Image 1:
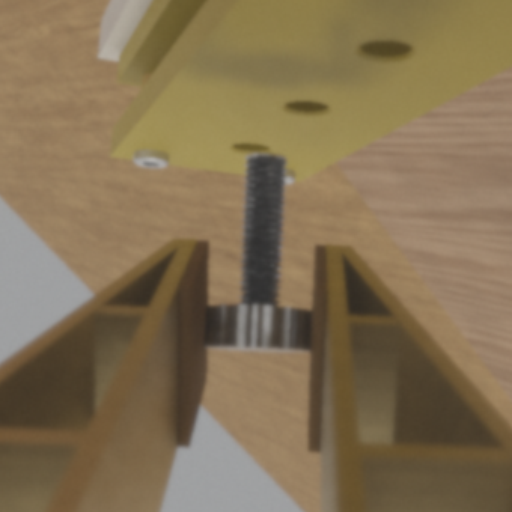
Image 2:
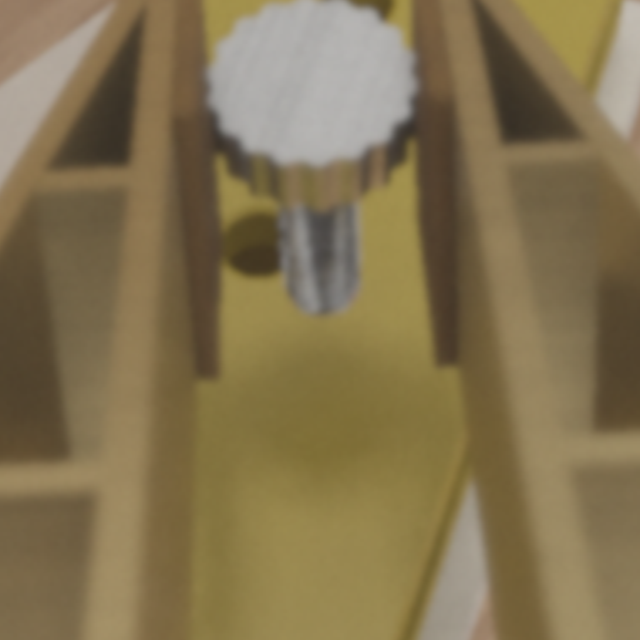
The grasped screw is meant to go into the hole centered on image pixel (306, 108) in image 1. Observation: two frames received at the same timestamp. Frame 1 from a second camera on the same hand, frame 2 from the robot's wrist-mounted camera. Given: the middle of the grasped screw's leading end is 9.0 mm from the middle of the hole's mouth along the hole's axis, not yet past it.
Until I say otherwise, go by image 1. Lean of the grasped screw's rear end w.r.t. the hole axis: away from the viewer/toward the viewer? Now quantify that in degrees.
away, 1 degree
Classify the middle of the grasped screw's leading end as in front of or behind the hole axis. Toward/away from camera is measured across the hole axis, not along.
in front
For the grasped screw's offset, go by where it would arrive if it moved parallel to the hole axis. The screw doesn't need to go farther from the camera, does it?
Yes, it does.
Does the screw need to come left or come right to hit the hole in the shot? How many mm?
Right, 4.5 mm
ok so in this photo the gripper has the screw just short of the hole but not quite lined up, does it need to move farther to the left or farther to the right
farther to the right
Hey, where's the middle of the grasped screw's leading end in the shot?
(266, 157)
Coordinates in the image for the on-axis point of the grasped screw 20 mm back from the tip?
(258, 331)
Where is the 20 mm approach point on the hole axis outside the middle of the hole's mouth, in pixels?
(298, 264)
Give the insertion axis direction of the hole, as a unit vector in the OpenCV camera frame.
[0.05, -0.98, 0.21]
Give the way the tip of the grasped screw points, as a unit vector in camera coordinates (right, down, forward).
[0.04, -0.98, 0.19]
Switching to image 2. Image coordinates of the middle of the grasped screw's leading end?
(323, 286)
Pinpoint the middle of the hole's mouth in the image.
(259, 242)
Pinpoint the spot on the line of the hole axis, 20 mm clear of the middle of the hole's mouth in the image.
(245, 73)
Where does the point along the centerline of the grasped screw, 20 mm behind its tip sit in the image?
(312, 100)
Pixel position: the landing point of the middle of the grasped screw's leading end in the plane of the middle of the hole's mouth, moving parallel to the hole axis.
(325, 353)
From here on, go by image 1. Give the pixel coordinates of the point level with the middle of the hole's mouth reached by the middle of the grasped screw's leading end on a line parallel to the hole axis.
(270, 83)
